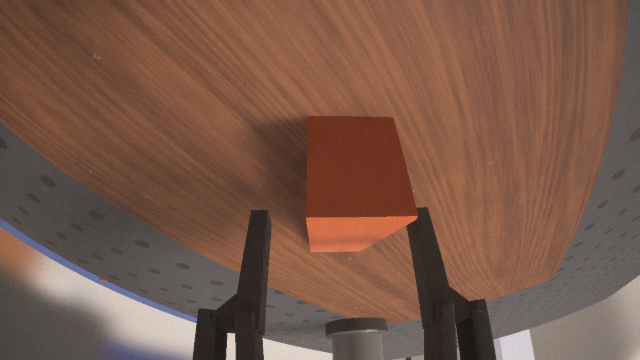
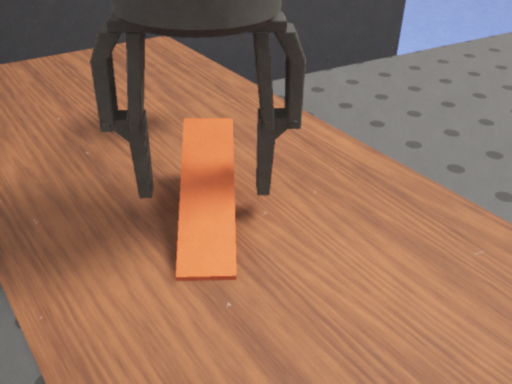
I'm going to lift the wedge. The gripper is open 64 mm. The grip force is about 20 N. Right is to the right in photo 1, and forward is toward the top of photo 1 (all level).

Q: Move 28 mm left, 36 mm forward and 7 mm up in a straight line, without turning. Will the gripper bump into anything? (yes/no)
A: yes
